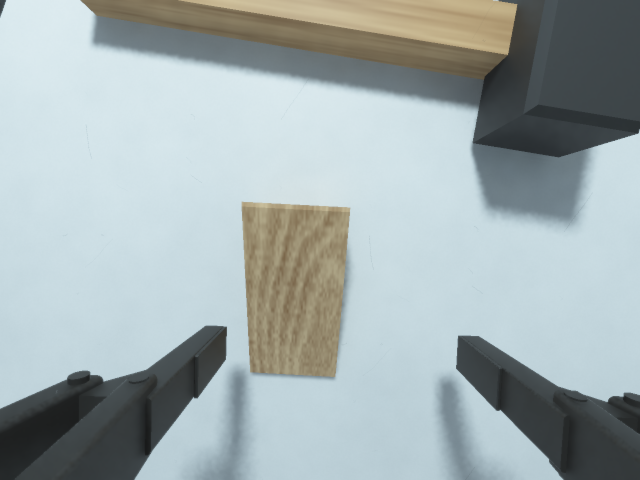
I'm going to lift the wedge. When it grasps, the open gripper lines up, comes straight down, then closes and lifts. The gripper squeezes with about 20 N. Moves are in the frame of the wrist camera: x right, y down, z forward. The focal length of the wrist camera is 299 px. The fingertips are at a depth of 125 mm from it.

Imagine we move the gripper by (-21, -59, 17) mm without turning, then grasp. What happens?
It's held firmly, and lifts cleanly.

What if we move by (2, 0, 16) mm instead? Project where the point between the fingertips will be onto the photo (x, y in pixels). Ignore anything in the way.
(344, 335)

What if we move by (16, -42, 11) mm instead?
(374, 245)

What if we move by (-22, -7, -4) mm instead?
(288, 333)
